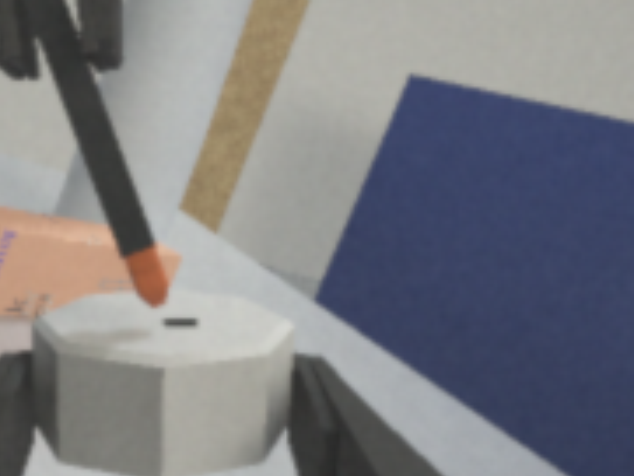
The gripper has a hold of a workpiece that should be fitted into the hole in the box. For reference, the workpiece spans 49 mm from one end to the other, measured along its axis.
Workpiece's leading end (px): (158, 304)
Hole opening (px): (180, 322)
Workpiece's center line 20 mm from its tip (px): (110, 176)
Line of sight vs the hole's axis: 74 deg
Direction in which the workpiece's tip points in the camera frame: [0.33, 0.93, 0.17]
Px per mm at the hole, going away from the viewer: 1.8
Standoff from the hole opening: 3.6 mm
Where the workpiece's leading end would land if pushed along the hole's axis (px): (158, 328)
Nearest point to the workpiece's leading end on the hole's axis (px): (181, 299)
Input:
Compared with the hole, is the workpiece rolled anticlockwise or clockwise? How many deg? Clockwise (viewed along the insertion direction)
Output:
Hard to tell from this view: somewhere between 11 deg clockwise and 38 deg anticlockwise. A closer look or another angle would help.
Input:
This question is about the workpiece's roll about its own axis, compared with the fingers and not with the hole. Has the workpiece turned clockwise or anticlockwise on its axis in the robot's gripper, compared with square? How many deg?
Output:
Unclear from this view: somewhere between 38 deg clockwise and 12 deg anticlockwise. I'd look again from closer, or from another side.
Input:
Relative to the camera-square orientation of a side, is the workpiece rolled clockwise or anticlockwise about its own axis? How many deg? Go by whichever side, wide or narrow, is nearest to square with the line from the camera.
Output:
Can't tell exactly from this view: probably between 40 deg clockwise and 9 deg anticlockwise. I'd look again from closer, or from another side.
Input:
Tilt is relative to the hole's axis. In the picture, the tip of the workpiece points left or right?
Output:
right
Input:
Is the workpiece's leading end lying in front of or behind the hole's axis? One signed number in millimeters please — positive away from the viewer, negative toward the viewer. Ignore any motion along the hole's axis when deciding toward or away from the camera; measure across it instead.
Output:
-3.3
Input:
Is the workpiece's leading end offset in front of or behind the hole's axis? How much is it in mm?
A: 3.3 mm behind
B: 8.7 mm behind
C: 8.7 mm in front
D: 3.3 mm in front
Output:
D
